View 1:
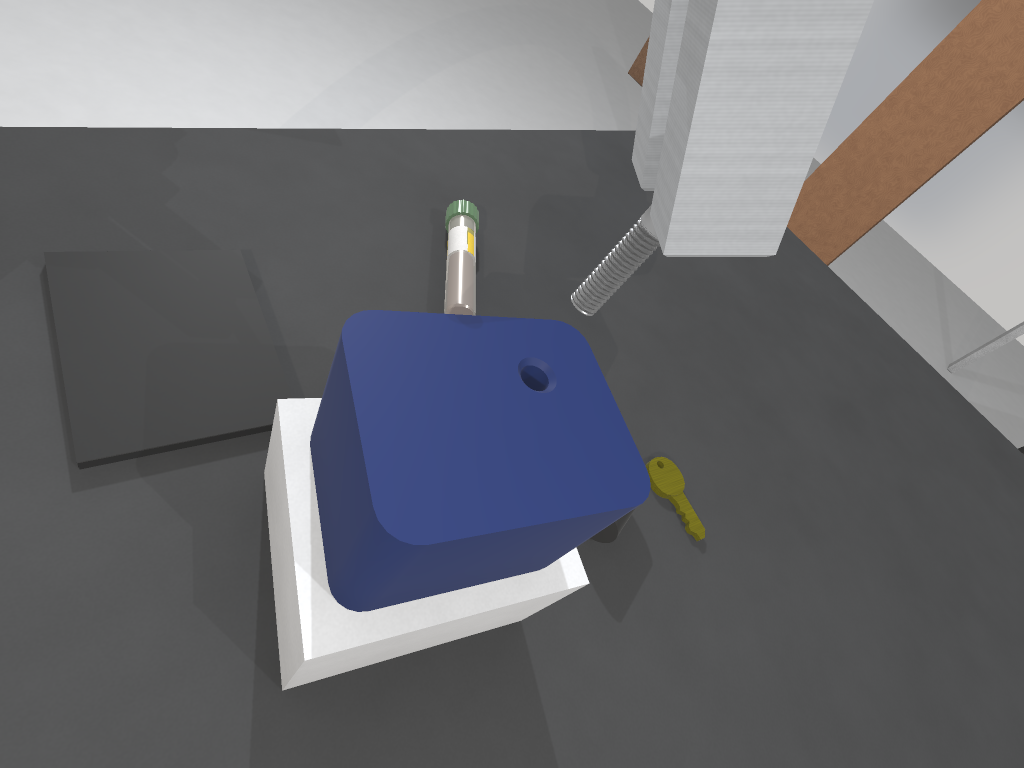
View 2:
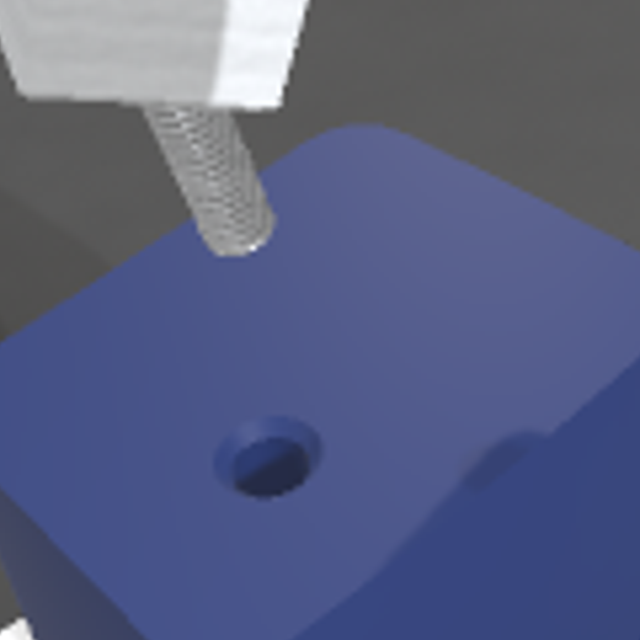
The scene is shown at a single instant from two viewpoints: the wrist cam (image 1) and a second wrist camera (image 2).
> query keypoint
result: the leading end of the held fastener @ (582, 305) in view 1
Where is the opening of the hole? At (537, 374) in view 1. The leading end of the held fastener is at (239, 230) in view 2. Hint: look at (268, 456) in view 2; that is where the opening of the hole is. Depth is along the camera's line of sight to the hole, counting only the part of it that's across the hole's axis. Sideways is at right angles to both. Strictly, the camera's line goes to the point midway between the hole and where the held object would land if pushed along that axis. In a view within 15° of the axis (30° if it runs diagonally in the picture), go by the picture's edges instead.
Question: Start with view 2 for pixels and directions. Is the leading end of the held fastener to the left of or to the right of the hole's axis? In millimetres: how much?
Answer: 2 mm right
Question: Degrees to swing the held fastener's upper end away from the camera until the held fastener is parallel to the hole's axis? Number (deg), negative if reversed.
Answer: 7
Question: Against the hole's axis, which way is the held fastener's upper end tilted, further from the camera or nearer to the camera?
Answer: nearer
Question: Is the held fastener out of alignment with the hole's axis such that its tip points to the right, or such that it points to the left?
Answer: right
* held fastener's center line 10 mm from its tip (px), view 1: (615, 268)
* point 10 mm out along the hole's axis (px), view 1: (558, 348)
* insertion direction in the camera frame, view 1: [-0.42, 0.56, 0.72]
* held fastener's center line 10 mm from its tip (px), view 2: (198, 136)
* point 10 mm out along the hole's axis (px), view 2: (248, 371)
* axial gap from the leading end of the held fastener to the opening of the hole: 23 mm
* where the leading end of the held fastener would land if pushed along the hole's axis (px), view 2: (288, 444)
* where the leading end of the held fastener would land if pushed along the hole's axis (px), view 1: (529, 373)
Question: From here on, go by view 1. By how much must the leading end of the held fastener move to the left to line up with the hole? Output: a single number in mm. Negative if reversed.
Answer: -2
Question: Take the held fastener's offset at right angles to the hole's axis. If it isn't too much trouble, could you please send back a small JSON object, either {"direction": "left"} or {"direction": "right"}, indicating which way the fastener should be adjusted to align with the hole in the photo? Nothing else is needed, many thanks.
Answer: {"direction": "right"}
